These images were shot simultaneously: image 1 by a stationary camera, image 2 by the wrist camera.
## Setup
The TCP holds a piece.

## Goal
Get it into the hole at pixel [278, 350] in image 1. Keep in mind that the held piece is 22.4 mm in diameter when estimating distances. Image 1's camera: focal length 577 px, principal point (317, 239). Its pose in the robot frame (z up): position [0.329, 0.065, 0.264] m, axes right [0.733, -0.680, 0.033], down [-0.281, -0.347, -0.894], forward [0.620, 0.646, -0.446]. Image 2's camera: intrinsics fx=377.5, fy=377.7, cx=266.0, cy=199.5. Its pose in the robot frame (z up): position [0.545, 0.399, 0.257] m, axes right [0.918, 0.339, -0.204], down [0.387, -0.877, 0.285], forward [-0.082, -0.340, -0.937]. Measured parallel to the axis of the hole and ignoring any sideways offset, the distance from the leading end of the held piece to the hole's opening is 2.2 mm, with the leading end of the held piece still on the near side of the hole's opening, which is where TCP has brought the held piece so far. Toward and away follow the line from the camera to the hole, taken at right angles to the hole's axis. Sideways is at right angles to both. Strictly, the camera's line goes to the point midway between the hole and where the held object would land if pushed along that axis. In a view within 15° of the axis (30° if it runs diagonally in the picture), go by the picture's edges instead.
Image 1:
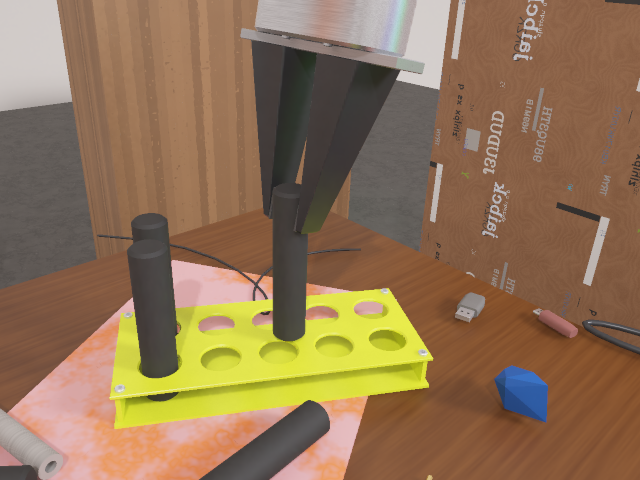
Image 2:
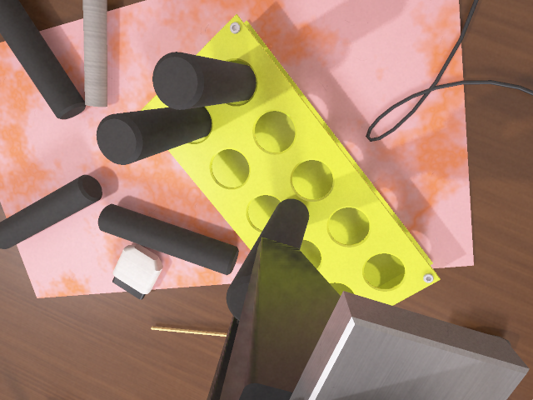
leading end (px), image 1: (288, 333)
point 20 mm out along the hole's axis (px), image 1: (278, 325)
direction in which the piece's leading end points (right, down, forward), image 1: [-0.03, 0.89, 0.45]
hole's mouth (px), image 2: (266, 214)
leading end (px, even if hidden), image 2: (292, 214)
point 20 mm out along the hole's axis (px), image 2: (259, 224)
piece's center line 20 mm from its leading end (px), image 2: (287, 225)
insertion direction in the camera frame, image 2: [0.20, -0.28, 0.94]
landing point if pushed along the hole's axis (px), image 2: (292, 213)
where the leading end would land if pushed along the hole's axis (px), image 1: (288, 336)

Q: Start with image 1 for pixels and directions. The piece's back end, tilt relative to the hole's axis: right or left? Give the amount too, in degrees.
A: 0 degrees

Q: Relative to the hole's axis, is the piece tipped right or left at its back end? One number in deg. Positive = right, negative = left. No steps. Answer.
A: 0

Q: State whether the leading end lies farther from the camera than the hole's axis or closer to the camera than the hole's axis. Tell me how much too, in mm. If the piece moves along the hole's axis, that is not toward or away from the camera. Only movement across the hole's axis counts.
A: 16.2 mm farther

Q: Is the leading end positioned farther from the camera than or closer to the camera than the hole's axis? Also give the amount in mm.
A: 16.2 mm farther

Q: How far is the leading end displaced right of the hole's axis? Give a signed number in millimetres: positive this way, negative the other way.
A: 7.1

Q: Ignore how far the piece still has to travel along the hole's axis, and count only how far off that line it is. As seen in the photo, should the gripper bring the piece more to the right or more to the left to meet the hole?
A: It should bring it more to the left.
